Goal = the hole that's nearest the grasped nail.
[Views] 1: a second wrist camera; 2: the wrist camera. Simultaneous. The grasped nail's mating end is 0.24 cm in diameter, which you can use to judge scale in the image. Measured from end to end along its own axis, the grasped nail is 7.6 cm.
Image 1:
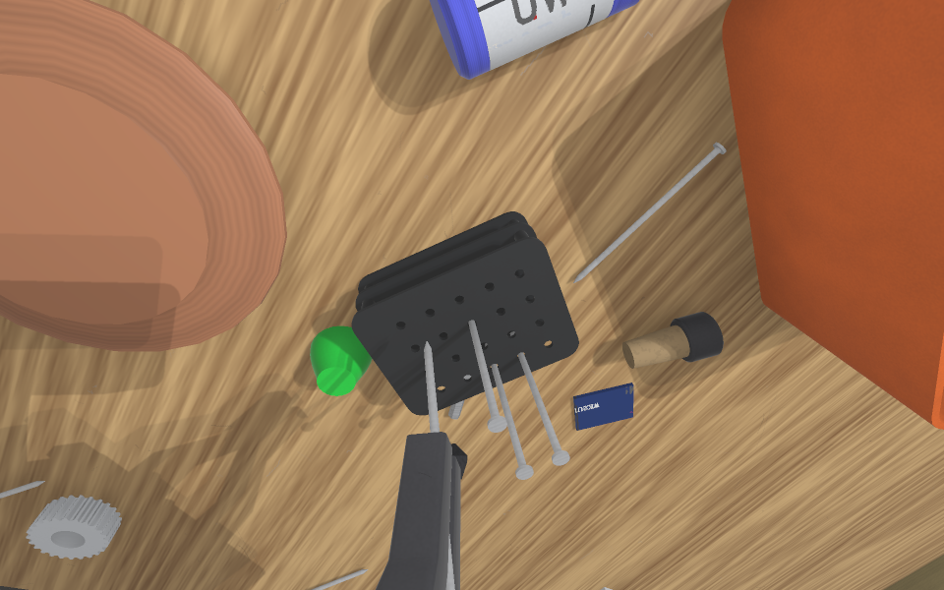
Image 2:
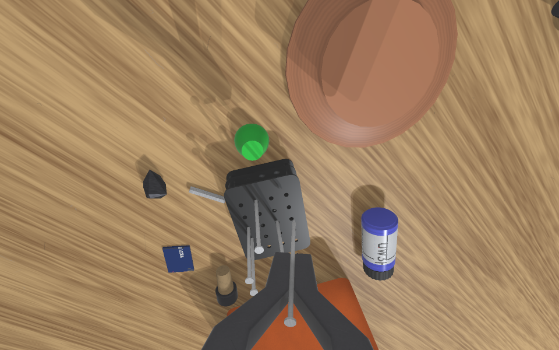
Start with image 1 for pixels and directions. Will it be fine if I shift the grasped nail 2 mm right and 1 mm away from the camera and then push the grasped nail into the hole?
No. Tilt the grasped nail's rear end 11° toward the camera, pivoting on its tip. Then make that move, and guide it straight in.
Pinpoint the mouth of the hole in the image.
(430, 312)
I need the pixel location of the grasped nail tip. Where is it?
(427, 341)
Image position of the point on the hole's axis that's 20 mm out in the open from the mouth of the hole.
(433, 346)
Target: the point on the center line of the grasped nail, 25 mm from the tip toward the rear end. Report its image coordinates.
(432, 407)
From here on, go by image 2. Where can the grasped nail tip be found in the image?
(294, 219)
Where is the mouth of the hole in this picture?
(288, 207)
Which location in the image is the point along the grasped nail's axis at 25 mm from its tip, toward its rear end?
(293, 244)
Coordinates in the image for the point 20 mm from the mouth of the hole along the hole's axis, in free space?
(293, 223)
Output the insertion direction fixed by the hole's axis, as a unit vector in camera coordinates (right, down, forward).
[-0.12, -0.47, 0.87]
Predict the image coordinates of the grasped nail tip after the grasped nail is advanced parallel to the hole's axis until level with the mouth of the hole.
(290, 205)
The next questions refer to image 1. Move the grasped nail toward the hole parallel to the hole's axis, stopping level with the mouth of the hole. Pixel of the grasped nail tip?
(424, 312)
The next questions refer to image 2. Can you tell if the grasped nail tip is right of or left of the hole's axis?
Right
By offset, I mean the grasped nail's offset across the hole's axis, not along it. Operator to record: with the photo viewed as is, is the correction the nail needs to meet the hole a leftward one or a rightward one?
Leftward
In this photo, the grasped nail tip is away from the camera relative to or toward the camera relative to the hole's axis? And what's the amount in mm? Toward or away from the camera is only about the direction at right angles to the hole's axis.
Toward, 2 mm
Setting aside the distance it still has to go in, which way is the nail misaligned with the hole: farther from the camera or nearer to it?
Nearer
